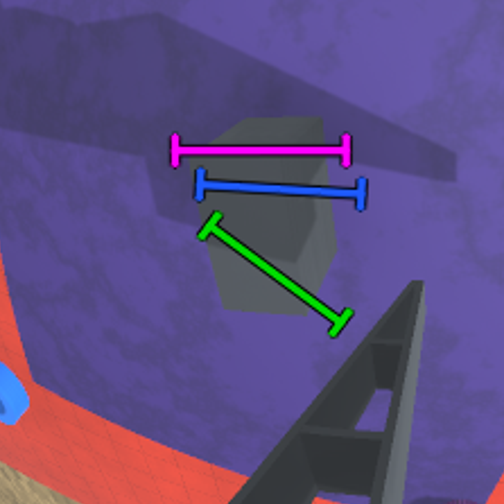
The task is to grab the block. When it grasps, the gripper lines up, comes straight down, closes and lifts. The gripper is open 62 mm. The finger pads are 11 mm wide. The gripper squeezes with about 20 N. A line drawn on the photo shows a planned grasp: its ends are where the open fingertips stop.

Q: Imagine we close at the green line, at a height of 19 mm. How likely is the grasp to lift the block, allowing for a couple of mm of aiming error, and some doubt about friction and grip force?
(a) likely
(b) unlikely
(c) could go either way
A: b
